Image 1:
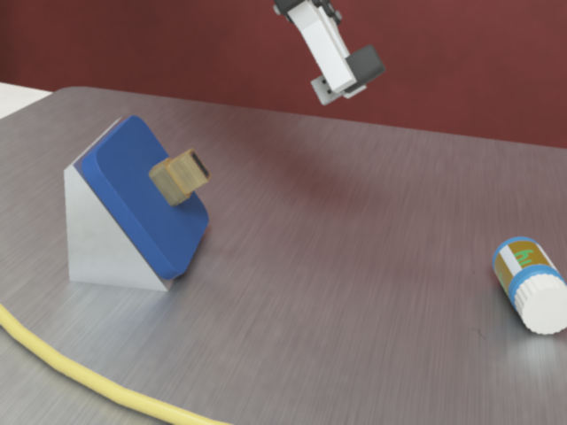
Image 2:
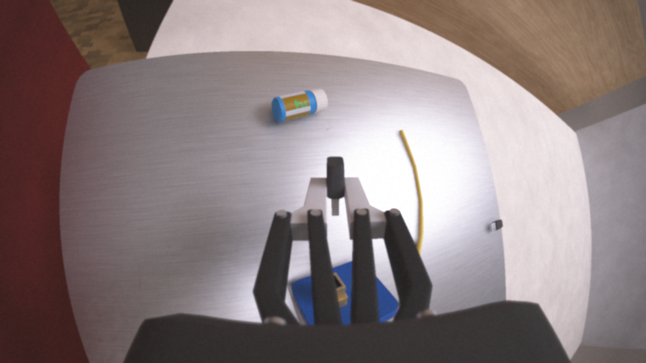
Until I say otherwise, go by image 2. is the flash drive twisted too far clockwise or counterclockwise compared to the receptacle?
clockwise
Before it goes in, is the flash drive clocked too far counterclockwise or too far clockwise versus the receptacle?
clockwise
